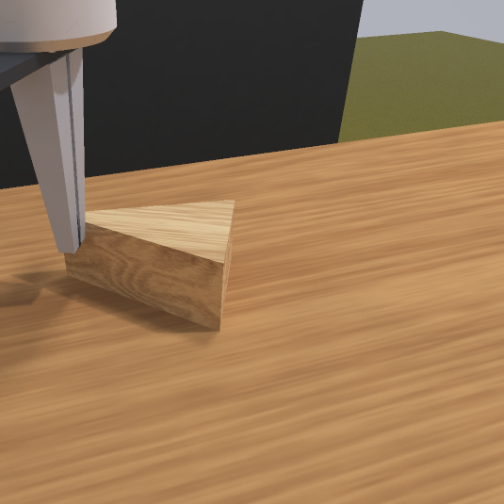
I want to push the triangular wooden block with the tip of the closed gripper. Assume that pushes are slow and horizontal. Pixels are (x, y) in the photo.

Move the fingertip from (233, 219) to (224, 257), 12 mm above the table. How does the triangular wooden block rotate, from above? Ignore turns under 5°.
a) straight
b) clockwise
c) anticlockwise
b
